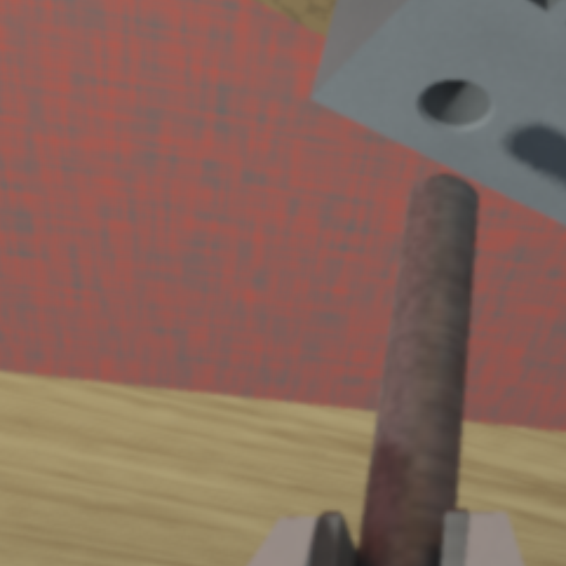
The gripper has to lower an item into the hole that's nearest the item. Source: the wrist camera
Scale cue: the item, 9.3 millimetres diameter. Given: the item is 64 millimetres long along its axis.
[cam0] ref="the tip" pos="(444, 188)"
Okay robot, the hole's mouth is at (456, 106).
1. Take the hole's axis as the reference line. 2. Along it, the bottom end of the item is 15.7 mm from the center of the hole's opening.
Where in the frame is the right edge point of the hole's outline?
(489, 109)
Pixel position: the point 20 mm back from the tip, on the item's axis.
(429, 329)
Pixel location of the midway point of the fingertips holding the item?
(403, 537)
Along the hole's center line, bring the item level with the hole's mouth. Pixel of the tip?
(454, 100)
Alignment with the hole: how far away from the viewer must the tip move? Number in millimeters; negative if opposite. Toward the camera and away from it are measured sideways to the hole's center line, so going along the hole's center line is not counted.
1.3
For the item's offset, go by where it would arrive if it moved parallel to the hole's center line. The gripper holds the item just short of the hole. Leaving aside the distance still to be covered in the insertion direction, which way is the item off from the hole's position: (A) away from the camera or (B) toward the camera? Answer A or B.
B
